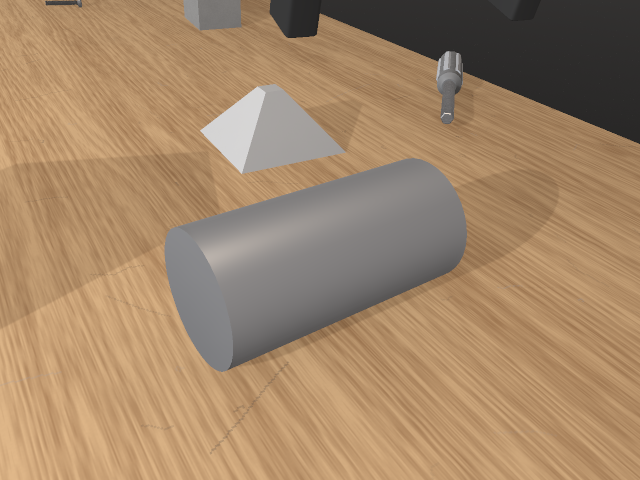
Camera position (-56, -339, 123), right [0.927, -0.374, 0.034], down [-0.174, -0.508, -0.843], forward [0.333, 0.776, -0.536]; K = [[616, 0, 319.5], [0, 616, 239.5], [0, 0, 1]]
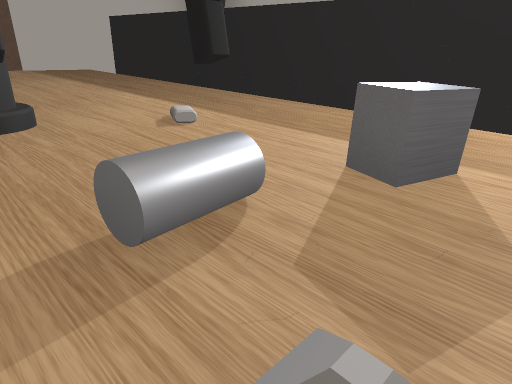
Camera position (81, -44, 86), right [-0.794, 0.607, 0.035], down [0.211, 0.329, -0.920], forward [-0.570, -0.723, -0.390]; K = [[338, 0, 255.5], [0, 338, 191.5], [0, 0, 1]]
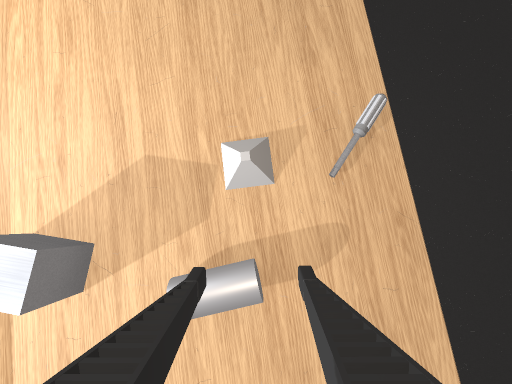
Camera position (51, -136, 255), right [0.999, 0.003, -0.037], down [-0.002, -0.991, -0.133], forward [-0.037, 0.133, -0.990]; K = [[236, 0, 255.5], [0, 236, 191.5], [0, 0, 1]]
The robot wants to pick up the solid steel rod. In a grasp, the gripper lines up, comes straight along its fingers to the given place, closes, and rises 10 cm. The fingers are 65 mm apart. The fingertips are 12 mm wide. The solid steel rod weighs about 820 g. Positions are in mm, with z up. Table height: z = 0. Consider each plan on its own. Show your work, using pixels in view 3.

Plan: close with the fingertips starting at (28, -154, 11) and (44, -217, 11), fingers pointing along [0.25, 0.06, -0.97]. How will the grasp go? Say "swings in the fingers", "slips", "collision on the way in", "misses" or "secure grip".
Open fingertips: (242, 241) and (257, 307)
Their height above the table: 11 mm
Way in: clear.
The fingers overlap it by 32 mm from their tips.
Width at the pads: 40 mm
Once gripped, the pads press on it head-on.
Weight: about 820 g
Center of mass: (217, 289)
That's more twist than the pads can resist.
Answer: swings in the fingers

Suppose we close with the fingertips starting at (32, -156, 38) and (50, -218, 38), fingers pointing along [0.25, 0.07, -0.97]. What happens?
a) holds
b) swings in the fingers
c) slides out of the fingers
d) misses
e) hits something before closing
Open fingertips: (243, 246) and (263, 320)
Their height above the table: 38 mm
Way in: clear.
The fingers overlap it by 4 mm from their tips.
They meet a corner or a slope.
That's too steep for friction to hold.
Answer: c

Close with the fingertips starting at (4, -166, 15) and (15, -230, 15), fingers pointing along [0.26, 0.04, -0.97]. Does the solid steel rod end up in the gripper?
Open fingertips: (217, 254) and (226, 322)
Their height above the table: 15 mm
Way in: clear.
The fingers overlap it by 28 mm from their tips.
Width at the pads: 41 mm
Once gripped, the pads press on it head-on.
Weight: about 820 g
Center of mass: (217, 289)
The pads can hold that.
Answer: Yes
